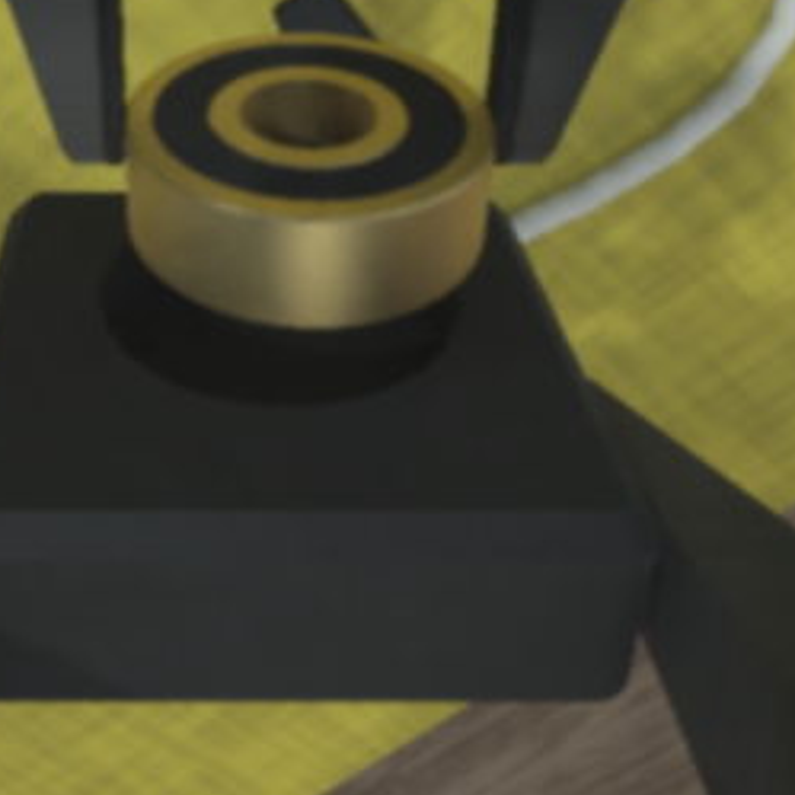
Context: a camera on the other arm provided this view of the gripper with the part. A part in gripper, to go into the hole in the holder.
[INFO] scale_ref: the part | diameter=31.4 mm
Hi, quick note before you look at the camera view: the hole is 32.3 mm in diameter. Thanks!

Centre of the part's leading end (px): [303, 210]
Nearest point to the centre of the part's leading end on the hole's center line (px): [279, 212]
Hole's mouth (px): [277, 286]

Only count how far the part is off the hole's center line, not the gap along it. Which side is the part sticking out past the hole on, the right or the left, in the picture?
right

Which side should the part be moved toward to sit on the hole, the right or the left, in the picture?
left
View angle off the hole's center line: 56°
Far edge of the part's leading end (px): [305, 121]
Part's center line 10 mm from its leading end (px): [308, 113]

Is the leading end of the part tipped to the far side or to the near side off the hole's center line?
Far side

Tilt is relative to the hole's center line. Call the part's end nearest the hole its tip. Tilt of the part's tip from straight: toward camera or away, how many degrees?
Away, 5°
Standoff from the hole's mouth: 7.8 mm
